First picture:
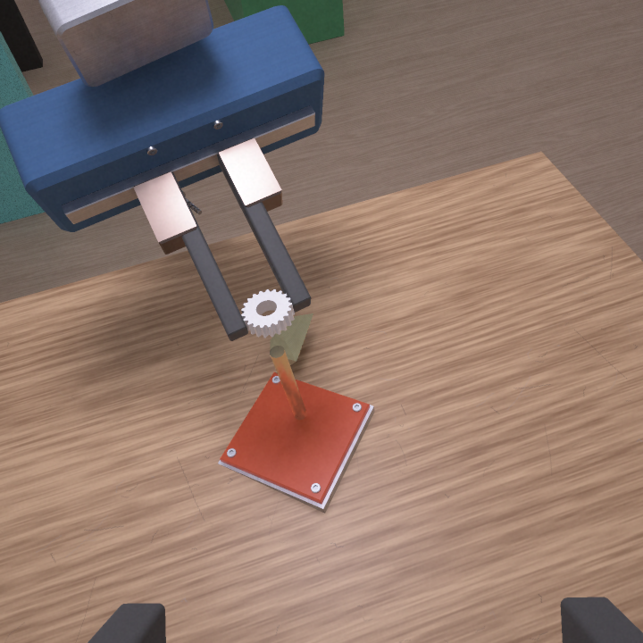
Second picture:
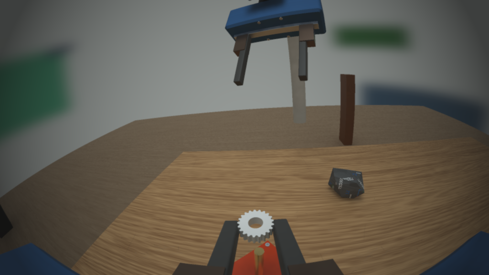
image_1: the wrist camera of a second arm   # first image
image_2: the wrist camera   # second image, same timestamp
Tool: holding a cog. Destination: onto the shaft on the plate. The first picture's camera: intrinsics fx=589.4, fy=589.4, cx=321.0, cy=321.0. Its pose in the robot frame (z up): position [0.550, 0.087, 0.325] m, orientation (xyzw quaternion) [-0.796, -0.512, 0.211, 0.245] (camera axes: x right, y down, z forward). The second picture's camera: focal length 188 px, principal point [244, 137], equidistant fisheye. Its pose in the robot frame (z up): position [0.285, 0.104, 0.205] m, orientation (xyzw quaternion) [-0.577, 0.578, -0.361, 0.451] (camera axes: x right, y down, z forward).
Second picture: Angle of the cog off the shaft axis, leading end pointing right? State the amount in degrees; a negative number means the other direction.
+1
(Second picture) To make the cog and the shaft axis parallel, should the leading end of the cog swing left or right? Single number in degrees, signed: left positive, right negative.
+1
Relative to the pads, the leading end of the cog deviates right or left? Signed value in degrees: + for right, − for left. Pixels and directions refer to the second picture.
+1
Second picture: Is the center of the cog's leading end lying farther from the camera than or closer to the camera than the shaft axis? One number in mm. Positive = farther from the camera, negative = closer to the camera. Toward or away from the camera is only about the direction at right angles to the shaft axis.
+1.7
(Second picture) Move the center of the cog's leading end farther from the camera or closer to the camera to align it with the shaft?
Closer
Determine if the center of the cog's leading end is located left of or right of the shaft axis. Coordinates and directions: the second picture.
Left
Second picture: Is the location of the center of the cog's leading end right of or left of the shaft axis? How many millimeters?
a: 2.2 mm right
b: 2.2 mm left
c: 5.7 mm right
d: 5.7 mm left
b
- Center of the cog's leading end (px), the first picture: [269, 318]
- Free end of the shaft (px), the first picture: [277, 351]
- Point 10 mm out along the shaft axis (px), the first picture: [272, 339]
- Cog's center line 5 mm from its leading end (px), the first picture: [267, 311]
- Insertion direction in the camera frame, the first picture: [0.16, 0.63, 0.76]
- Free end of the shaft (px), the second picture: [259, 251]
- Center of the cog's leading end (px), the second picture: [255, 229]
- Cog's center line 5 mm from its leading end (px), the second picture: [255, 224]
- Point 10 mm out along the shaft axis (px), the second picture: [259, 244]
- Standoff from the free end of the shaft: 27.4 mm
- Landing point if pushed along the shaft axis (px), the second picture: [256, 249]
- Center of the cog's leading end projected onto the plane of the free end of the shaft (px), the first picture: [282, 352]
